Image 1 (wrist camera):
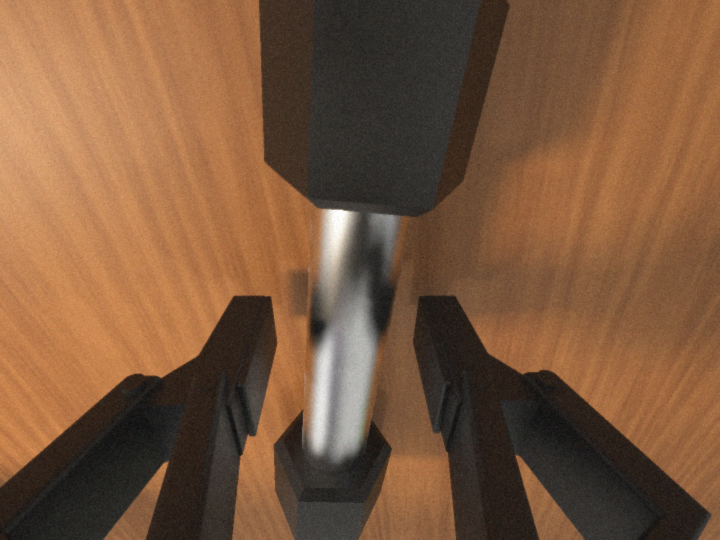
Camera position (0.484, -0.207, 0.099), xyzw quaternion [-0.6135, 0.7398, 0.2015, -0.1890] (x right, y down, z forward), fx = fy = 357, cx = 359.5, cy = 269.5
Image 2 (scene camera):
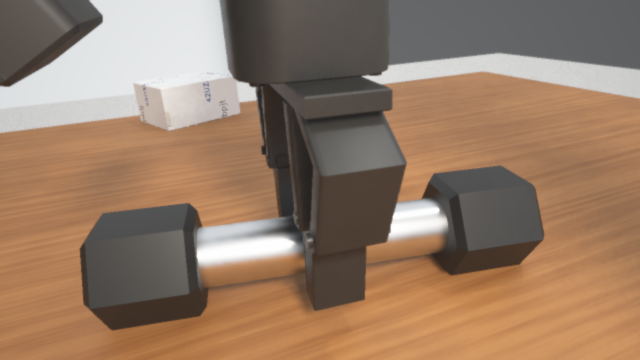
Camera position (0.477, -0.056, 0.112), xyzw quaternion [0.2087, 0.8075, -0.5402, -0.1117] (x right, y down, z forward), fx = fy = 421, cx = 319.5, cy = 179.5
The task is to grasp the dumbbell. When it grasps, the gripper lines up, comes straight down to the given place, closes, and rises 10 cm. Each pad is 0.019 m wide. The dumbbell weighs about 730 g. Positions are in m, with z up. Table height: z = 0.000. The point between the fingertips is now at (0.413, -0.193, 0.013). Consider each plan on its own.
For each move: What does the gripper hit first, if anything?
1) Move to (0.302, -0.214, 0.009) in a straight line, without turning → The dumbbell
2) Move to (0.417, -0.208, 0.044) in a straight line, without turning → Nothing
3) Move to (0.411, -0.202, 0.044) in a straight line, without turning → Nothing
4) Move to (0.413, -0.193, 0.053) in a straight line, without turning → Nothing
